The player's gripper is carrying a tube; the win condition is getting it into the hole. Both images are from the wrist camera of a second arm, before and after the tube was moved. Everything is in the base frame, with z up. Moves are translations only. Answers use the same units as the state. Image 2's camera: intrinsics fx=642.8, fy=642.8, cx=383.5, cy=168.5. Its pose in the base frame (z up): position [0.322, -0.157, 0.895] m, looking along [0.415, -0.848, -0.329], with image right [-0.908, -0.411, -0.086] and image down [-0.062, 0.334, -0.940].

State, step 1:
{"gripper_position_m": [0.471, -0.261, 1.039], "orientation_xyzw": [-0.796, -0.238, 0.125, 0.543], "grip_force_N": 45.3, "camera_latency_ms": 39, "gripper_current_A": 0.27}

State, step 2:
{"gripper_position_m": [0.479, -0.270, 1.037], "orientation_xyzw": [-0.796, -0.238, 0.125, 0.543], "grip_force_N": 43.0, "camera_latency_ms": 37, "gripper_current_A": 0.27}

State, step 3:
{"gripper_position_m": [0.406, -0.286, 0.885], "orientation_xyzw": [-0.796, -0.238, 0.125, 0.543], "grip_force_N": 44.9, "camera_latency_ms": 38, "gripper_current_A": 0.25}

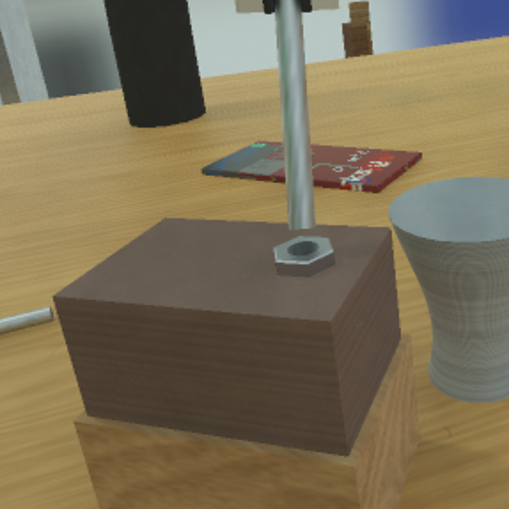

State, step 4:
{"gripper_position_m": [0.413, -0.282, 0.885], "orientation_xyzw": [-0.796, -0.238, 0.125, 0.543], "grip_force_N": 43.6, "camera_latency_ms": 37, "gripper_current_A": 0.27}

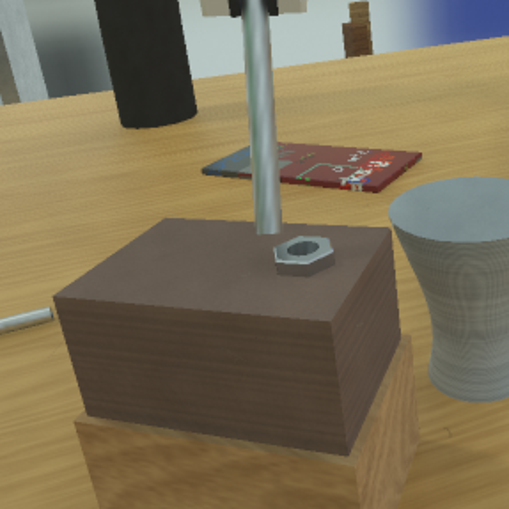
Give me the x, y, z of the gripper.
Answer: [0.413, -0.282, 0.885]
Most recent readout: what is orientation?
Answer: [-0.796, -0.238, 0.125, 0.543]
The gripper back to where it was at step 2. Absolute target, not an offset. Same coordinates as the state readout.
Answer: [0.479, -0.270, 1.037]
